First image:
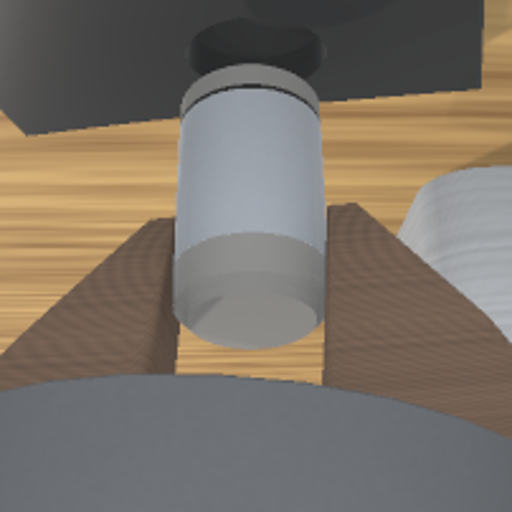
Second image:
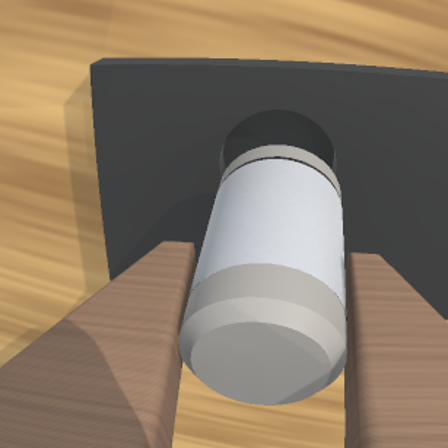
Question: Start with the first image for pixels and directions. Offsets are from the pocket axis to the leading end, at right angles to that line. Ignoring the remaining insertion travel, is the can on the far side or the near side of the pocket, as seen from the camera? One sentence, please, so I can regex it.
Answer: It is on the near side.
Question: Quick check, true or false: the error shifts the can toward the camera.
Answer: True
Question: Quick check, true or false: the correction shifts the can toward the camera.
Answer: False
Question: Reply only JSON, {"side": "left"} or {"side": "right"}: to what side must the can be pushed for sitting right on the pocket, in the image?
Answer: {"side": "right"}
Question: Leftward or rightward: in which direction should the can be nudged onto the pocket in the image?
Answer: Rightward
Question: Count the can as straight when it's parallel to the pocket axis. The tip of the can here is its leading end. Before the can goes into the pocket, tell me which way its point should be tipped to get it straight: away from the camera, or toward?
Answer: Toward
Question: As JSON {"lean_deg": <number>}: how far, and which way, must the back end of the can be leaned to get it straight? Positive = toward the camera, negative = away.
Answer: {"lean_deg": -11}
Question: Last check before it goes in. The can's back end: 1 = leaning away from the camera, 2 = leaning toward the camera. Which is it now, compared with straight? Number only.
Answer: 2
